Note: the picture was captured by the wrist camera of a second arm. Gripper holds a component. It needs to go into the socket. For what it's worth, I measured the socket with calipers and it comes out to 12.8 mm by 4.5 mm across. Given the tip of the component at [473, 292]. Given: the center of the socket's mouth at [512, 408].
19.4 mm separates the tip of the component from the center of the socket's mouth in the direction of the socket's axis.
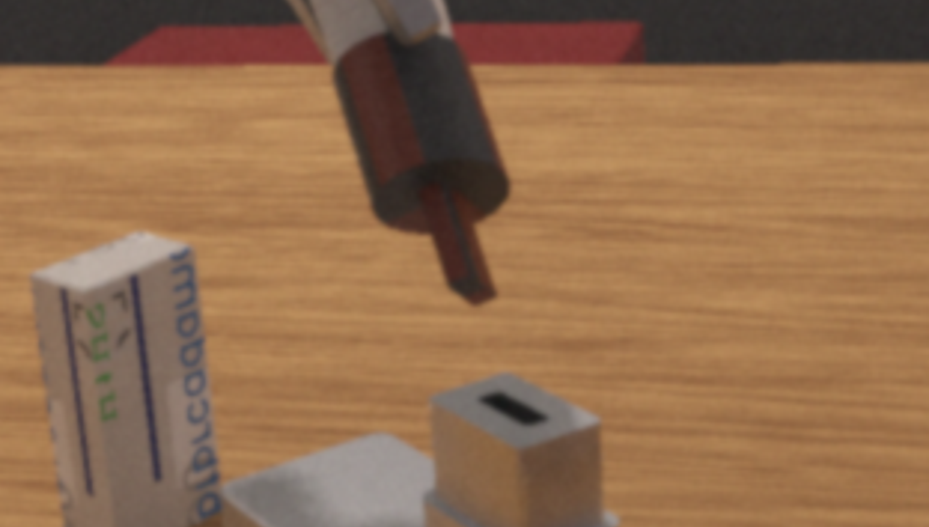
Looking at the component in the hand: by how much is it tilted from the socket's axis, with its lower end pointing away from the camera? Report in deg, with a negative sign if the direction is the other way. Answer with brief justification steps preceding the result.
If it were straight, the component would be seen about 69° from end-on
It's seen about 109° from end-on
Its top leans 109 - 69 = 40° away from the camera, so its lower end points toward the camera
Answer: -40
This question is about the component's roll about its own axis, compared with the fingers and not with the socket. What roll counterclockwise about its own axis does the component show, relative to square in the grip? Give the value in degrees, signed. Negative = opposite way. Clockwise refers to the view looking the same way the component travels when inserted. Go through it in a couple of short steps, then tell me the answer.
Across its lower end, its midline runs from [461, 297] to [486, 287]
Square in the fingers, that would run from [460, 295] to [486, 290]
So it's rolled about 30° clockwise
Answer: -30
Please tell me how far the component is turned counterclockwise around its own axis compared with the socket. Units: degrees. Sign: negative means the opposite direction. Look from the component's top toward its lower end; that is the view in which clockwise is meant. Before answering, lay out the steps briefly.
Across its lower end, its midline runs from [461, 297] to [486, 287]
Matched to the socket, that would run from [461, 294] to [485, 291]
So it's rolled about 46° clockwise
Answer: -46
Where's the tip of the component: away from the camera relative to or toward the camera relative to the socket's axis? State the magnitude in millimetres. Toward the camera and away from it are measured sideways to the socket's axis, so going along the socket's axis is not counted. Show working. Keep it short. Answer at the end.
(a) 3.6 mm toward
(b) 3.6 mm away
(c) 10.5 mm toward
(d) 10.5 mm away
Lower end at [473, 292], socket at [512, 408]
Gap along the axis ≈ 19.4 mm
Pushed straight in, it lands at [481, 420]
Its miss has a component of 10.5 px toward the camera
Scale that way ≈ 2.94 px/mm
Offset = 10.5 / 2.94 = 3.6 mm
Answer: a
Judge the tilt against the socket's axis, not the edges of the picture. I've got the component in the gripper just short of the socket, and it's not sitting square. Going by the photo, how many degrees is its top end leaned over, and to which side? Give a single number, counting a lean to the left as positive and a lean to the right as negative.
14°
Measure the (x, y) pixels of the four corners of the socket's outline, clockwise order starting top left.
[474, 398], [499, 390], [552, 418], [526, 427]
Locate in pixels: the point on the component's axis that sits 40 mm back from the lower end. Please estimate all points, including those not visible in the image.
[392, 46]
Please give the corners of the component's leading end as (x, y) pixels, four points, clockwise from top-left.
[447, 287], [472, 277], [498, 297], [474, 307]
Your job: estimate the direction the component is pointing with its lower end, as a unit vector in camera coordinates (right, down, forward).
[0.26, 0.88, -0.39]
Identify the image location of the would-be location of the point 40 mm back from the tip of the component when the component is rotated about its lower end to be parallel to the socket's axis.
[455, 10]
